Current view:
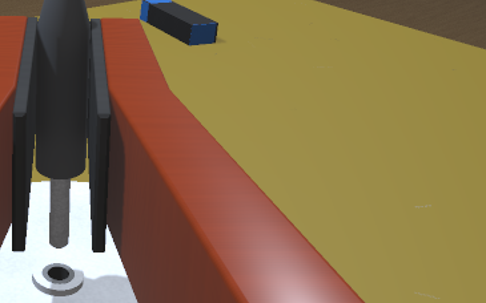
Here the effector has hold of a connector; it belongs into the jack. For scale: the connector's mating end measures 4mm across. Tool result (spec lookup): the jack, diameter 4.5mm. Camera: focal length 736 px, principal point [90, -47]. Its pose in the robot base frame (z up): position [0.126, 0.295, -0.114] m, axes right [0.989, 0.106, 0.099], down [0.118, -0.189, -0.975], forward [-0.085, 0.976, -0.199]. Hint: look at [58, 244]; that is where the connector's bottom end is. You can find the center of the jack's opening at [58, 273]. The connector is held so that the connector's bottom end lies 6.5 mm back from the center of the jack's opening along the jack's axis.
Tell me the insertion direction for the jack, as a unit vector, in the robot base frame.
[0.00, 0.00, -1.00]
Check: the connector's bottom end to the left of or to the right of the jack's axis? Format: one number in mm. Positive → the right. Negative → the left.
-0.5
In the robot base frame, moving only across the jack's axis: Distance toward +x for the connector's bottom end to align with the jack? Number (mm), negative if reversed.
0.5
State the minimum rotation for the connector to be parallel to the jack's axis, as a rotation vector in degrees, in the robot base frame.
[-4, 3, 0]
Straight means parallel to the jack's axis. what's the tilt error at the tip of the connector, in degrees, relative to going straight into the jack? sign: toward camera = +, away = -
-4°
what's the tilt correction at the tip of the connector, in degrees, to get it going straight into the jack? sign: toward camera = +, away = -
+4°
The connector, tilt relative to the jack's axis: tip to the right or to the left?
Right
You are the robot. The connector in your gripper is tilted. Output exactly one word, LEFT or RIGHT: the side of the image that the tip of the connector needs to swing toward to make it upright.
LEFT
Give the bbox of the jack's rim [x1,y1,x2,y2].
[47, 266, 69, 280]
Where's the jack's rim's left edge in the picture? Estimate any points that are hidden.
[47, 272]
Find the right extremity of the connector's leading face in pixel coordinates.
[65, 244]
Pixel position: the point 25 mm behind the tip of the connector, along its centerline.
[61, 133]
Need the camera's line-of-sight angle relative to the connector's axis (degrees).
53
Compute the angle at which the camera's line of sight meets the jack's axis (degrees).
55
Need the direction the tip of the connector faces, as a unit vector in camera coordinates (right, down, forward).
[-0.03, 0.96, 0.27]
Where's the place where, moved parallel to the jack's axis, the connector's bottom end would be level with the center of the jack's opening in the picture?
[55, 272]
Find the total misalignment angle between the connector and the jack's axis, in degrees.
5
